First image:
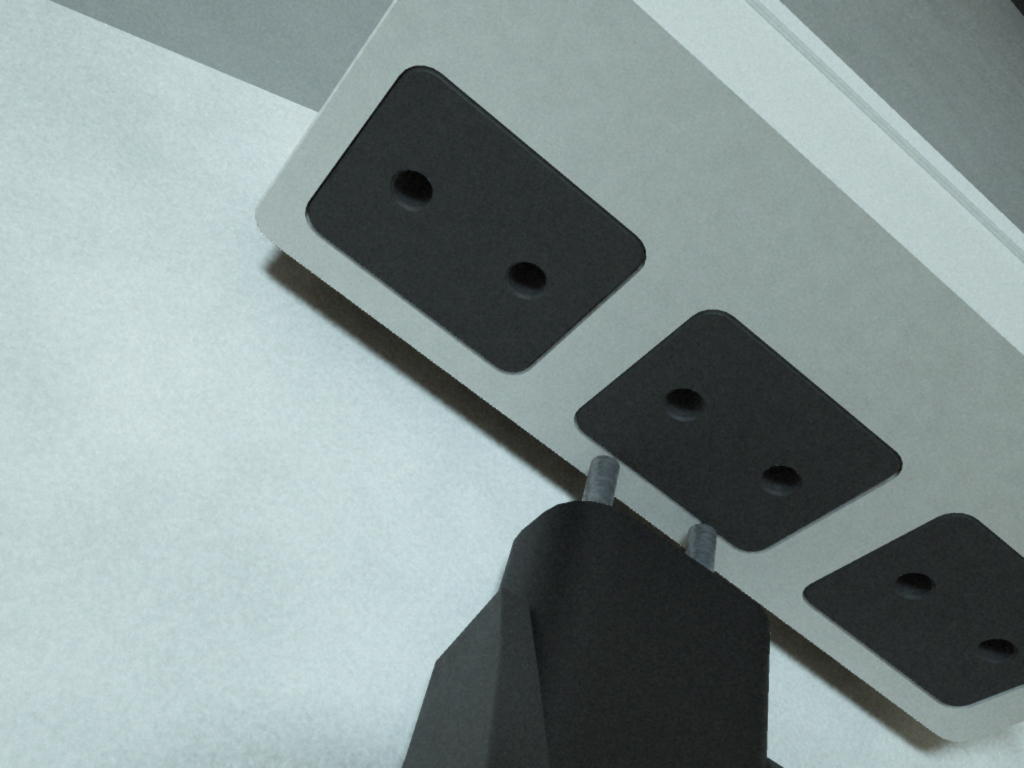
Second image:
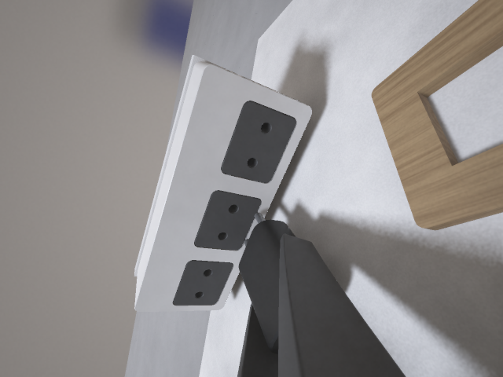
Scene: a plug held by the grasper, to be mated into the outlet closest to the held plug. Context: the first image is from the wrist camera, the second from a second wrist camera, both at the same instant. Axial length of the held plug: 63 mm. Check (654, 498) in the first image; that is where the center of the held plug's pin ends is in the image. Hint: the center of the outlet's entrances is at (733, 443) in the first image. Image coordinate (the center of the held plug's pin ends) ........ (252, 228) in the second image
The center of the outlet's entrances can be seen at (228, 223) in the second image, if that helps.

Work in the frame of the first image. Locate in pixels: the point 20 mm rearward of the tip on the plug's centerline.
(638, 602)
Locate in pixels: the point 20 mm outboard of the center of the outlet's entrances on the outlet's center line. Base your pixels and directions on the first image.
(725, 547)
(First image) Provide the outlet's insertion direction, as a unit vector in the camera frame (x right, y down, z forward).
[0.23, -0.61, 0.76]
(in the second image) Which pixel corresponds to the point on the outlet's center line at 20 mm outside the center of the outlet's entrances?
(237, 245)
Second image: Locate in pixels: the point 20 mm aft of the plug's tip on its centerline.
(264, 250)
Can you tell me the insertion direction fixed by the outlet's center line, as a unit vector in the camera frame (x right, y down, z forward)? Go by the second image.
[-0.32, -0.46, 0.83]
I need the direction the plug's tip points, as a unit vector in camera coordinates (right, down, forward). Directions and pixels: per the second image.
[-0.32, -0.46, 0.83]
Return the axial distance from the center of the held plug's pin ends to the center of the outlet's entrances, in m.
0.0012
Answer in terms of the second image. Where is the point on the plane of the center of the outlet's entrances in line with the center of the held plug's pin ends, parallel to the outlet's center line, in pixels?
(251, 227)
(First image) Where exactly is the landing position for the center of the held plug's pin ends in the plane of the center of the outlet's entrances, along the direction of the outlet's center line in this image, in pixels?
(655, 492)
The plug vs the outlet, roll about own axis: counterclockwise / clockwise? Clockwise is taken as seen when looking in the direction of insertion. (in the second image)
Counterclockwise
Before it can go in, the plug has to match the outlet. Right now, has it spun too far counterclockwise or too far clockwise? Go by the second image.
counterclockwise
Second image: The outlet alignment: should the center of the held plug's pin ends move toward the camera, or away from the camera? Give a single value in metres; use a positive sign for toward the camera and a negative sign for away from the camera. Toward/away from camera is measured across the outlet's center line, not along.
0.0107
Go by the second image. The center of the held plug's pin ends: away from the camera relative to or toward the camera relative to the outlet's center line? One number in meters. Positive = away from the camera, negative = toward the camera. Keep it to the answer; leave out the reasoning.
0.0107
